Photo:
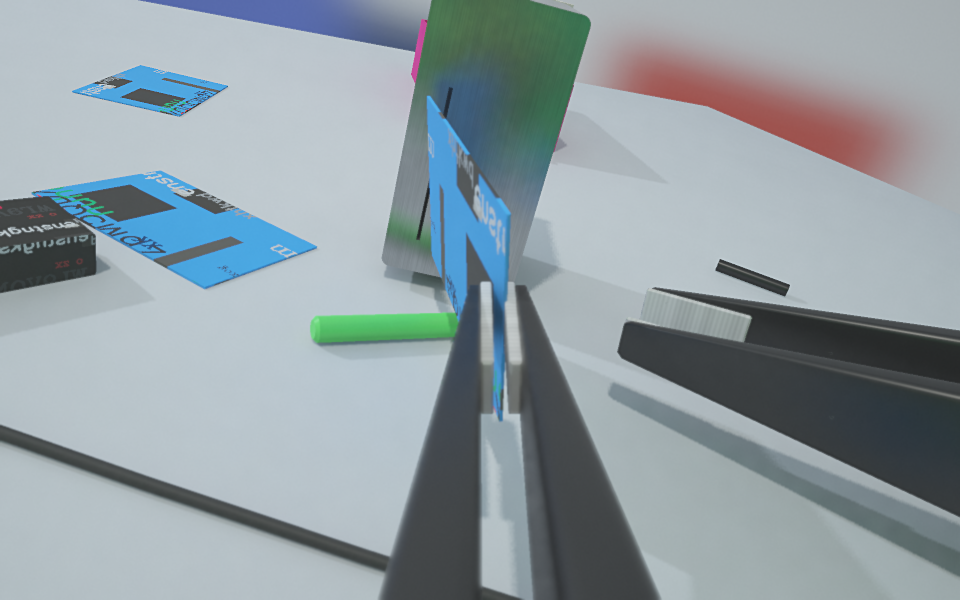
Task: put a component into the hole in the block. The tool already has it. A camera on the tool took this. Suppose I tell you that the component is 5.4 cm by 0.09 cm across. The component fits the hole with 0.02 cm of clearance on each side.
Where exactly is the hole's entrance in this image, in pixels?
(433, 167)
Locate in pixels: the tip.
(430, 180)
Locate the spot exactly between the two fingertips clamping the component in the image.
(497, 304)
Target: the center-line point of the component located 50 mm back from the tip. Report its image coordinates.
(466, 251)
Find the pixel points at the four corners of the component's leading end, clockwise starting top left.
(426, 100), (429, 100), (434, 250), (431, 251)
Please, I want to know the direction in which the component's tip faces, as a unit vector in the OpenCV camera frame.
[-0.25, -0.52, 0.82]
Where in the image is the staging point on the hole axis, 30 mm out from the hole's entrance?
(427, 196)
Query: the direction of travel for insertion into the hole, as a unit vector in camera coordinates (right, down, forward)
[0.00, -0.46, 0.89]
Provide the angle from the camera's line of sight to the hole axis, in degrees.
16.6°
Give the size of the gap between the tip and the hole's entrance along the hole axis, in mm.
14.2 mm
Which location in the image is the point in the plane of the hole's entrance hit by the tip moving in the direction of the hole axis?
(433, 167)
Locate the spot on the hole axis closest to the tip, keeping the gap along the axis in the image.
(430, 180)
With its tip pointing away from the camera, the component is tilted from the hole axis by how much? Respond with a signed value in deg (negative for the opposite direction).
-1.4
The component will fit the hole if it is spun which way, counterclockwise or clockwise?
clockwise
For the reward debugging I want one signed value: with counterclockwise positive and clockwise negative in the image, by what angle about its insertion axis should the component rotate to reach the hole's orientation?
-13.8°
